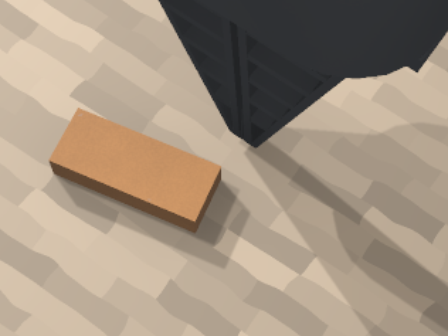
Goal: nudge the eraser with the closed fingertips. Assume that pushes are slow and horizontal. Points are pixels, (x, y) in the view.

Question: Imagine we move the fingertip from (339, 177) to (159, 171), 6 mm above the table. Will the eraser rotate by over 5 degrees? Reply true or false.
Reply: false

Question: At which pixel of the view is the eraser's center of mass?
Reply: (136, 170)
